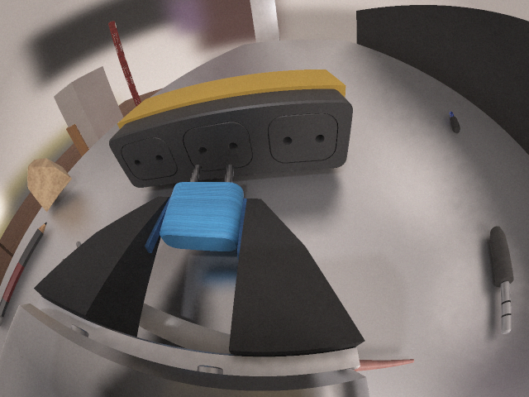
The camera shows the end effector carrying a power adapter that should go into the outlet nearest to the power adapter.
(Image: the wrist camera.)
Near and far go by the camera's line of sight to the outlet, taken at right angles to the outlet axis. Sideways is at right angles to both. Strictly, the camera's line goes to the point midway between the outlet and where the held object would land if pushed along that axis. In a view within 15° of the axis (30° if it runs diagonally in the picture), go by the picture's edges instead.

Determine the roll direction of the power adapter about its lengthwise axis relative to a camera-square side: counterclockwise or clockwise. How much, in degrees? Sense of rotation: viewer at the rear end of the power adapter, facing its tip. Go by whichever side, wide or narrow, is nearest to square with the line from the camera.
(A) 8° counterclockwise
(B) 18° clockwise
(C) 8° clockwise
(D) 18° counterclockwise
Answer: D

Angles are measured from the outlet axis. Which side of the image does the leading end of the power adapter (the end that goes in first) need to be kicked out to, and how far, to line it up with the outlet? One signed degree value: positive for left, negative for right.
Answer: -2°

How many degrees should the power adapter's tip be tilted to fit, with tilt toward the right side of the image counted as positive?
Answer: 2°

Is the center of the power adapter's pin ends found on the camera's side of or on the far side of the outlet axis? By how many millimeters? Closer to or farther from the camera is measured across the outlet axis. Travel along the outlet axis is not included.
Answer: far side, 4.7 mm

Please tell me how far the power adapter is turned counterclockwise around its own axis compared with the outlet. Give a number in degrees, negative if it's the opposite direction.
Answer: -9

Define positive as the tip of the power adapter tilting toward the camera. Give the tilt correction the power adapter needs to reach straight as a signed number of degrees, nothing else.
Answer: -4

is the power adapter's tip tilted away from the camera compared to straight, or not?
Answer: no
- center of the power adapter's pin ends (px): (214, 166)
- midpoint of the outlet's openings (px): (217, 148)
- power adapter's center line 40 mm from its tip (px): (200, 227)
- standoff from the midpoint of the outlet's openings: 11.2 mm
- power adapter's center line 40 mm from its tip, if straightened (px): (199, 223)
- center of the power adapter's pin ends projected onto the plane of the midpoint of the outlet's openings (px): (217, 155)
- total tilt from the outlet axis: 4°
